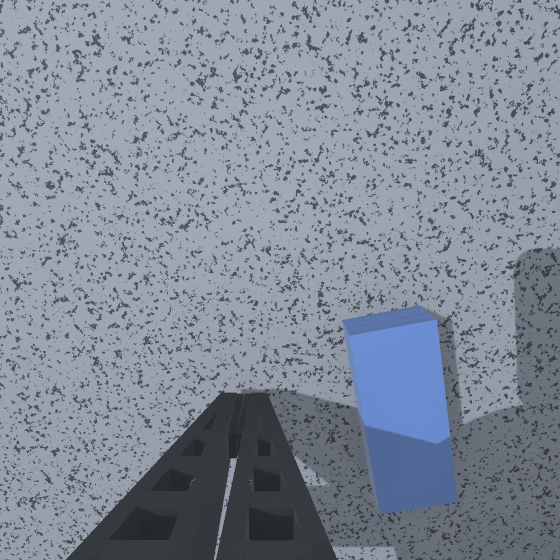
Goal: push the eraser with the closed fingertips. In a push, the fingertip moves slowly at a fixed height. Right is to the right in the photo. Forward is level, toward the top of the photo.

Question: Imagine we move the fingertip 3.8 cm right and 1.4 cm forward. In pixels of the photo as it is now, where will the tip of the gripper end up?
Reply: (398, 355)

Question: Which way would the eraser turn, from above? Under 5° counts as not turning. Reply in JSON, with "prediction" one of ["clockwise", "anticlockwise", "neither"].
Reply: {"prediction": "clockwise"}
